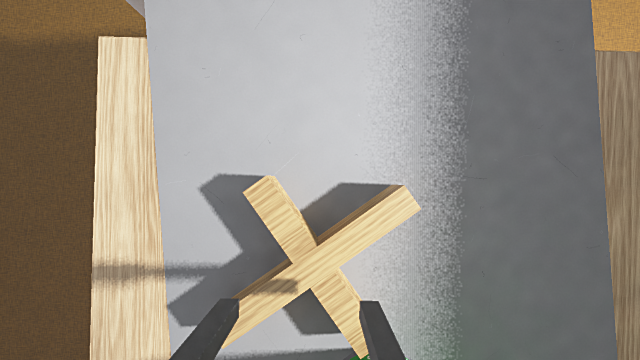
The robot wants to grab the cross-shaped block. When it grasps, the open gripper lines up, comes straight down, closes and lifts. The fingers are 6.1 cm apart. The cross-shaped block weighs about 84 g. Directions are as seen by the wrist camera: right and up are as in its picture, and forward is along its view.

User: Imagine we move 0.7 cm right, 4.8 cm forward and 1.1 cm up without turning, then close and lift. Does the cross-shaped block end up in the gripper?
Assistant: Yes
